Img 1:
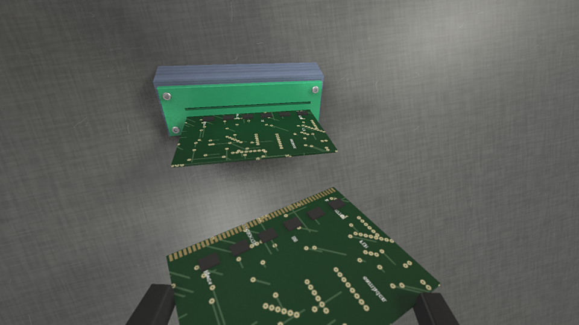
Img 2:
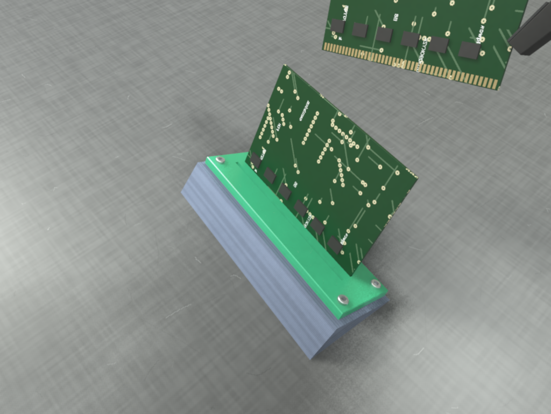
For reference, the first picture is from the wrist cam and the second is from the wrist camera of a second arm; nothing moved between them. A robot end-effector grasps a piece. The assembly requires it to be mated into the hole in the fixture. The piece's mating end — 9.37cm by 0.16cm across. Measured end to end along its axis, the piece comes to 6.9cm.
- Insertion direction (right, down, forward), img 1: [-0.20, -0.56, 0.81]
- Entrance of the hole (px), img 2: (285, 215)

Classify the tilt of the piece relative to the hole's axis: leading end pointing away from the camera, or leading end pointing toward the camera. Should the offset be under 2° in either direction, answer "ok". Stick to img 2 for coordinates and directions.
Toward

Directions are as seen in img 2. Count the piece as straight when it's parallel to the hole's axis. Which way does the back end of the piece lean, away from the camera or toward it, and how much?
Away from the camera, 10 degrees.
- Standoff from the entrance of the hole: 89.2 mm
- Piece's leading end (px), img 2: (398, 67)
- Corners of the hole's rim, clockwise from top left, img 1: (187, 107), (308, 101), (308, 104), (188, 110)
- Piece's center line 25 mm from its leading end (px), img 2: (412, 9)
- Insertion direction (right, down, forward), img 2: [-0.36, 0.74, 0.57]
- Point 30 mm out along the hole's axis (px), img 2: (307, 172)

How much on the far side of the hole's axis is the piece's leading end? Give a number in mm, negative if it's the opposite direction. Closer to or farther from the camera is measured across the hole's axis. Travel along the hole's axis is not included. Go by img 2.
21.2

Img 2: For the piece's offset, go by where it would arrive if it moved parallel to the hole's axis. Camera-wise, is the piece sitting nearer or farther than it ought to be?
farther

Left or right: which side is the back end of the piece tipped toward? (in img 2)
Left
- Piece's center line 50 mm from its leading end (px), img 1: (318, 302)
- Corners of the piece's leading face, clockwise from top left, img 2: (325, 50), (327, 50), (493, 89), (491, 89)

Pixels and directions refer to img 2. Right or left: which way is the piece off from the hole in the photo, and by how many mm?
Right, 15.2 mm
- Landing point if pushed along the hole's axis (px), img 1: (250, 136)
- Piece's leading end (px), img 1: (262, 217)
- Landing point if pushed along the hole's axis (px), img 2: (319, 209)
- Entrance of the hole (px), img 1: (250, 105)
